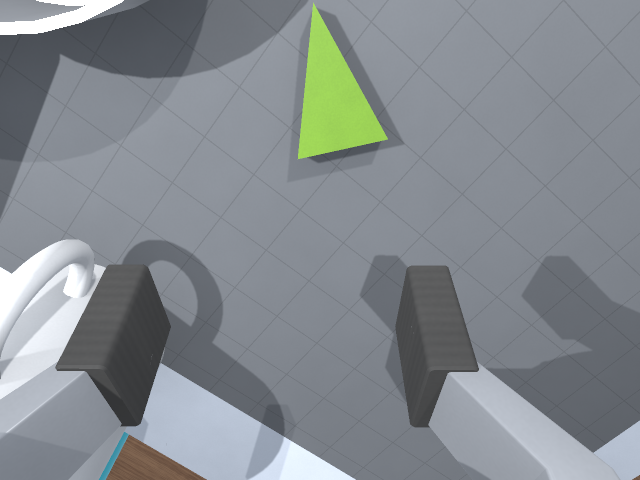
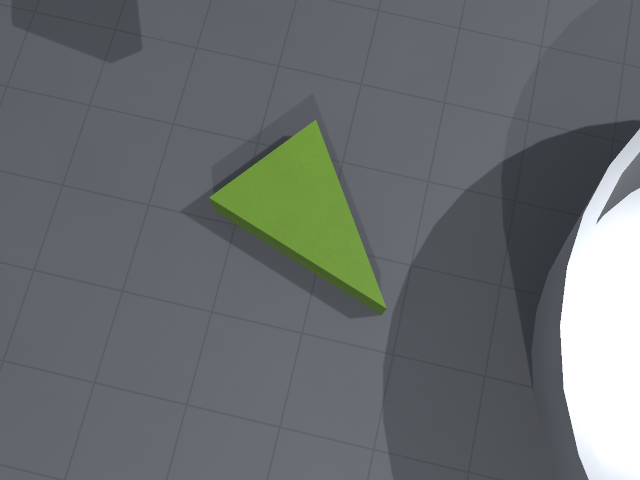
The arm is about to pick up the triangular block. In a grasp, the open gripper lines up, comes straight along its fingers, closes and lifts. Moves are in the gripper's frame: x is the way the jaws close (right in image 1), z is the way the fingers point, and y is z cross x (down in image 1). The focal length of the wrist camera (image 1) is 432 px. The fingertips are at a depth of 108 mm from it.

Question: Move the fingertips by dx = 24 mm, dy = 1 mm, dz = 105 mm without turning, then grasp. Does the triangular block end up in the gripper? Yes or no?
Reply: Yes

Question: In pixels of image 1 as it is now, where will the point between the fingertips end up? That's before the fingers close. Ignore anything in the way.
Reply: [353, 111]

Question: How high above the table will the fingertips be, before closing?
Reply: 8 mm

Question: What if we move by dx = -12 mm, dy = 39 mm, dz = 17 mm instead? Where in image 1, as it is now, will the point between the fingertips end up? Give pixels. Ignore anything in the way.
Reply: [255, 334]

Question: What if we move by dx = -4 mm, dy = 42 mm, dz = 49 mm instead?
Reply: [284, 270]

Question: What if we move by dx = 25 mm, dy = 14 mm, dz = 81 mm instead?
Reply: [357, 168]

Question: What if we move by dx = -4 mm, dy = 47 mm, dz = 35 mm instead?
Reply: [283, 307]
